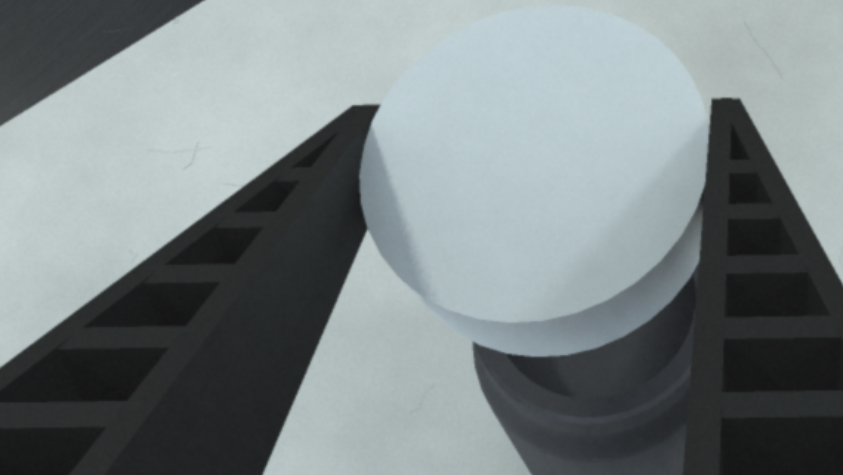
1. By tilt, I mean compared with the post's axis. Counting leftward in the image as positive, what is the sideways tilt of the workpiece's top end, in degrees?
6.0°
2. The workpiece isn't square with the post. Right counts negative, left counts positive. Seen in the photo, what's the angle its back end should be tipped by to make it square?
-6.0°
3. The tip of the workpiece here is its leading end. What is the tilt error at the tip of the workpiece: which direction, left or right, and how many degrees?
Right, 6.0°
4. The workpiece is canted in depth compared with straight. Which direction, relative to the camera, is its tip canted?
Toward the camera
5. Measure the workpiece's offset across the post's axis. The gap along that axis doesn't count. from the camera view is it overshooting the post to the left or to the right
to the left
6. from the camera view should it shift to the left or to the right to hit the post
to the right
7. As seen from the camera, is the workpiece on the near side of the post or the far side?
far
